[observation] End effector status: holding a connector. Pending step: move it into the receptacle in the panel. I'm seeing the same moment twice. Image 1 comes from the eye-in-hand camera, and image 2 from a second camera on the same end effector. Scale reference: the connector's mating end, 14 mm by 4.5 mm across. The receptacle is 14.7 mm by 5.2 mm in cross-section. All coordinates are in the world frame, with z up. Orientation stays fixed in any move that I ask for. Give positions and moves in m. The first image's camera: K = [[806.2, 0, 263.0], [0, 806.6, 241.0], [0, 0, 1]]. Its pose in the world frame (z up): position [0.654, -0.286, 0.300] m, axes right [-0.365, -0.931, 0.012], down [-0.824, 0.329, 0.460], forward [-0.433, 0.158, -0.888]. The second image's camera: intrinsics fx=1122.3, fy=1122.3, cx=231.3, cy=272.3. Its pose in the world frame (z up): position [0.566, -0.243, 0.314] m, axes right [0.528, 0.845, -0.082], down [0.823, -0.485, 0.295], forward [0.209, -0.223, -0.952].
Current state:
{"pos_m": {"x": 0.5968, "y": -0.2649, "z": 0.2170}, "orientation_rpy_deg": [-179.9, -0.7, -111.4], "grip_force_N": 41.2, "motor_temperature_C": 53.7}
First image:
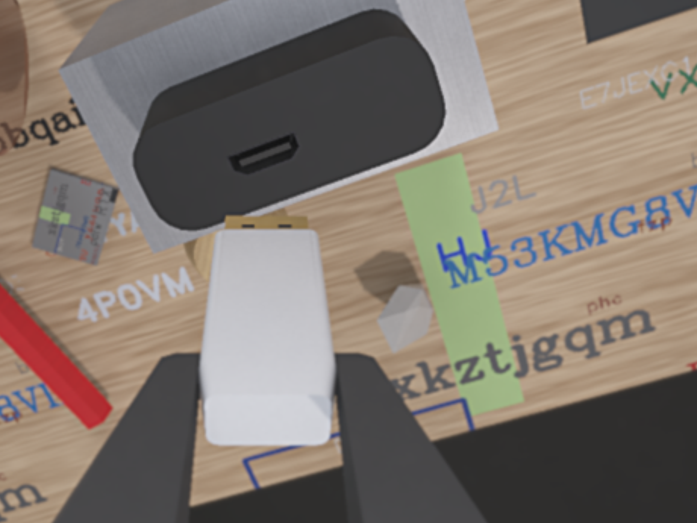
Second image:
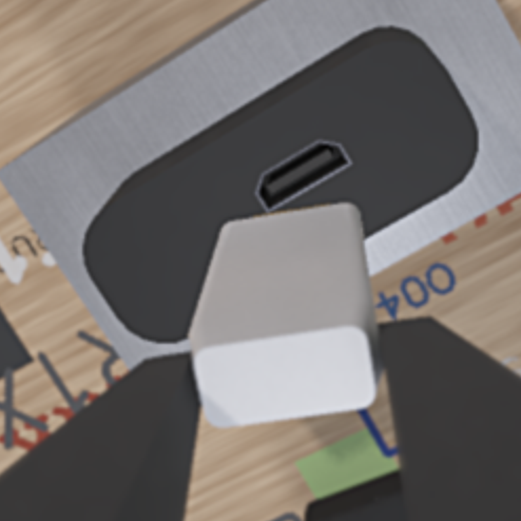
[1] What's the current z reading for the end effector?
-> 0.2170 m
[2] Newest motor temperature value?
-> 53.7 C
